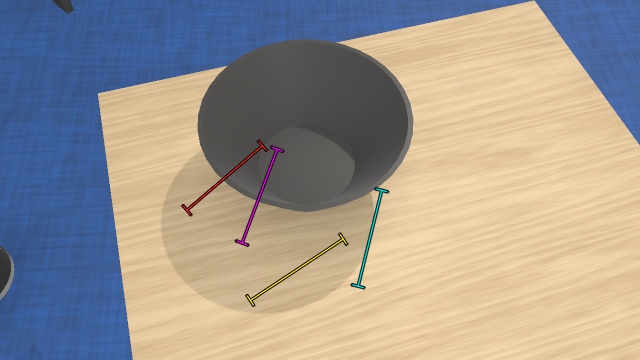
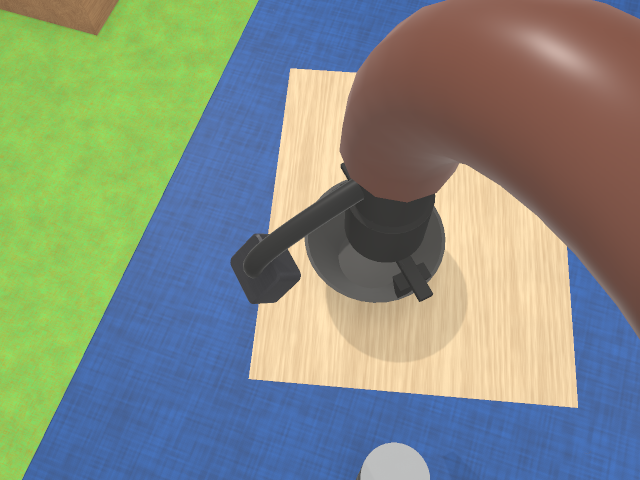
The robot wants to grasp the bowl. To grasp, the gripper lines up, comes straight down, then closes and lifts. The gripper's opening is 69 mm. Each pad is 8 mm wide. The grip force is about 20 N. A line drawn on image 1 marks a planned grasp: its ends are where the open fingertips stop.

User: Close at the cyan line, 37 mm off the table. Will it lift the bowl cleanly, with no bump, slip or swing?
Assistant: No
